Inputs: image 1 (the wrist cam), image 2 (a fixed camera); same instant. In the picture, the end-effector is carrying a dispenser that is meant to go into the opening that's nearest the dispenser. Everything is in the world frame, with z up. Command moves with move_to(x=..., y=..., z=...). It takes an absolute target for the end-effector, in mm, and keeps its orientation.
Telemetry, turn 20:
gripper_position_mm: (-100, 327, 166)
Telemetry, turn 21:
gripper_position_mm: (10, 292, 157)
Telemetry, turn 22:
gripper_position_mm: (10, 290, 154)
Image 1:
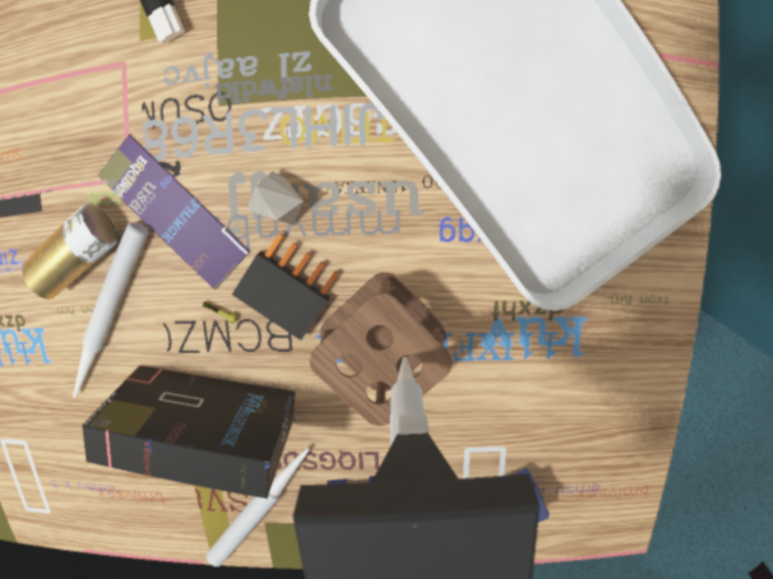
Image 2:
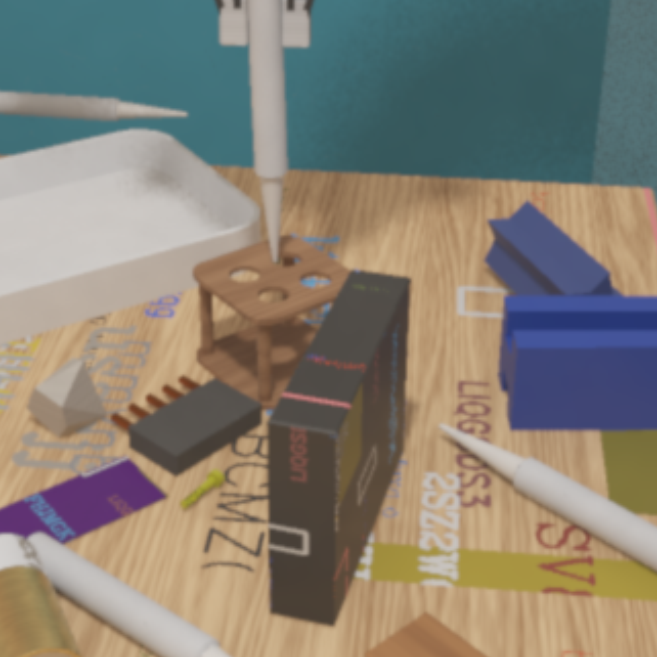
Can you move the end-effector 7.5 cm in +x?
move_to(x=85, y=290, z=154)
